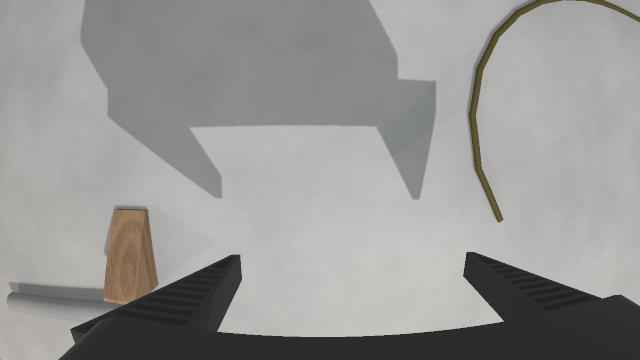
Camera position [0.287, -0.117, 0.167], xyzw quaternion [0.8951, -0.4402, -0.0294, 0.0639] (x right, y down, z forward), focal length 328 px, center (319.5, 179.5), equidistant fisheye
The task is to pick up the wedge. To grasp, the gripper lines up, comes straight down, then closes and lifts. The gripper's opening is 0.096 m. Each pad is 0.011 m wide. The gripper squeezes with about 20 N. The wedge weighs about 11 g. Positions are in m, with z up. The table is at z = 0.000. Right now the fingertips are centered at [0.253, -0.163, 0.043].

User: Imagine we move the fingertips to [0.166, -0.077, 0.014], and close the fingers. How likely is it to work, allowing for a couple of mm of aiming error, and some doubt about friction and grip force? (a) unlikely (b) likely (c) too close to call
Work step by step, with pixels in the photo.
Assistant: Open fingertips: [72, 258] and [208, 274]
Their height above the table: 0.014 m
Way in: clear.
The fingers overlap it by 0.009 m from their tips.
Width at the pads: 0.022 m
Once gripped, the pads press on it head-on.
Weight: about 11 g
Center of mass: [130, 263], 0.000 m horizontally from the middle of where it's gripped
The pads can hold that.
Answer: b
